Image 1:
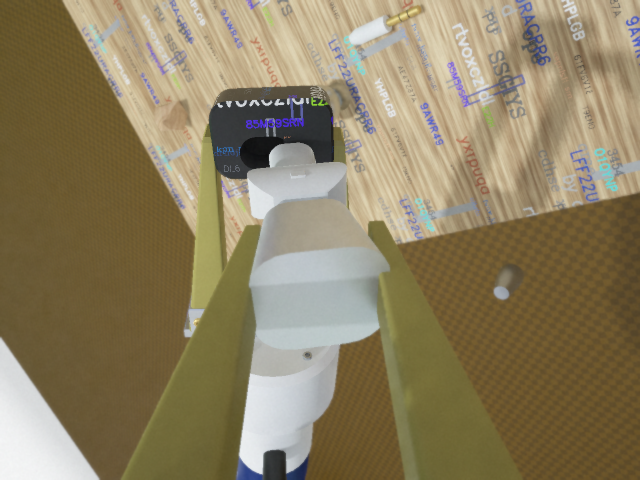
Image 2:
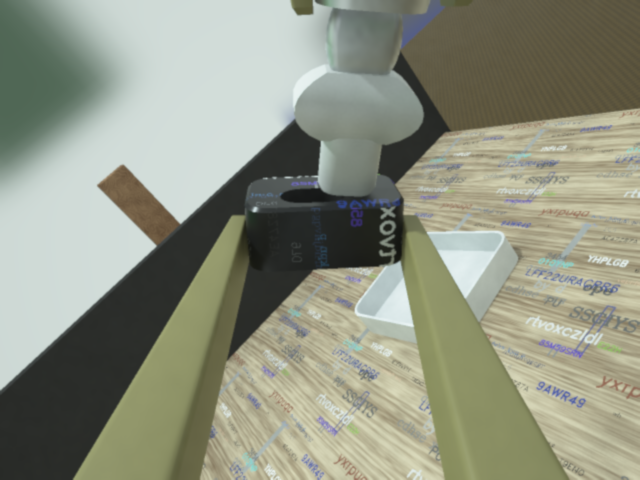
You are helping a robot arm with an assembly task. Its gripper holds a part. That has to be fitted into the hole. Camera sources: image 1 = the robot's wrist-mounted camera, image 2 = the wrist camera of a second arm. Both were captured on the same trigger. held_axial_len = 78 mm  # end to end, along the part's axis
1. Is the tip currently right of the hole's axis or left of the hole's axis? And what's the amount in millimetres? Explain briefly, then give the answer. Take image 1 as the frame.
Tip at (290, 154), hole at (265, 153)
Gap along the axis ≈ 1.7 mm
Pushed straight in, it lands at (290, 152)
Its miss has a component of 25.6 px right
Scale that way ≈ 2.65 px/mm
Offset = 25.6 / 2.65 = 9.7 mm
Answer: 9.7 mm right
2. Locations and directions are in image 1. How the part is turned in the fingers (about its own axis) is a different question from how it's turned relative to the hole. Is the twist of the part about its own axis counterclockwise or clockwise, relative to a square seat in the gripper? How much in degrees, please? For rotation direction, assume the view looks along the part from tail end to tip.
1 degree clockwise
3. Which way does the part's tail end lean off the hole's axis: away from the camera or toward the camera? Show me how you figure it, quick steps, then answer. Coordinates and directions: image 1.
Tip at (290, 154)
50 mm back along its center line: (307, 235)
If it were straight, that would be at (290, 216)
The difference has a component of 19.2 px away from the camera
At about 2.94 px/mm, that's 19.2 / 2.94 = 6.5 mm
Its tail end leans asin(6.5 / 50) = 7° that way, so its tip points toward the camera
Answer: away
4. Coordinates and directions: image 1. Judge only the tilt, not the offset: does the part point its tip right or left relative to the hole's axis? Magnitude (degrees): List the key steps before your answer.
Tip at (290, 154)
50 mm back along its center line: (307, 235)
If it were straight, that would be at (290, 216)
The difference has a component of 18.6 px right
At about 3.34 px/mm, that's 18.6 / 3.34 = 5.6 mm
Its tail end leans asin(5.6 / 50) = 6° that way, so its tip points left
Answer: 6 degrees left
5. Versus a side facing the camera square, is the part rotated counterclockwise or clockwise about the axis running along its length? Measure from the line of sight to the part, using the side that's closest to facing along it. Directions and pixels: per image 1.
clockwise
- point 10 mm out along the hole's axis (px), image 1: (264, 163)
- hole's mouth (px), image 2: (312, 195)
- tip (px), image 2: (346, 188)
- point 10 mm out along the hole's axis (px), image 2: (311, 161)
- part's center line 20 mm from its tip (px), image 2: (353, 122)
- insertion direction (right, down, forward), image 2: [0.02, 0.92, 0.40]
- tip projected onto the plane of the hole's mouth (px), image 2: (346, 194)
